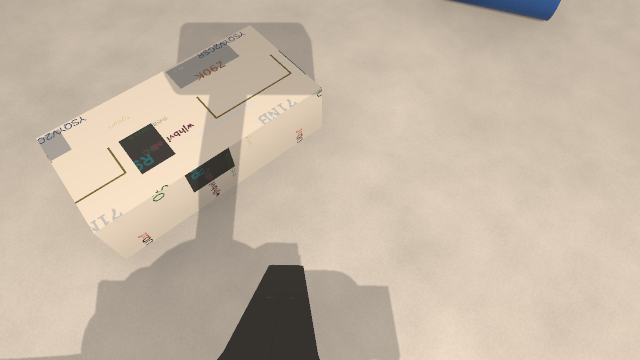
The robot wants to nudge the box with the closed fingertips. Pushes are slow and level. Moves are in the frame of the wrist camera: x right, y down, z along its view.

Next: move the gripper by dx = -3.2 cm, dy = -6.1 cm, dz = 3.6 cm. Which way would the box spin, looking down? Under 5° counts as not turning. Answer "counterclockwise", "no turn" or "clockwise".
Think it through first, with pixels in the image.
The push goes from (286, 270) to (227, 129).
In the image, it goes mostly up.
The center of mass is at (193, 132).
The push's line passes right of the center of mass.
Pushing up, right of the center of mass, turns it counterclockwise.
Answer: counterclockwise

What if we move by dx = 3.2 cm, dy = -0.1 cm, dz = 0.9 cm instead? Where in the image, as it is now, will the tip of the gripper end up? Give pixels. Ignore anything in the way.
(362, 262)

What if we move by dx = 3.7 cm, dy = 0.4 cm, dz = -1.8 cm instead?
(385, 292)

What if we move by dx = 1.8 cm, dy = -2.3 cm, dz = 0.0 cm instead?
(331, 214)
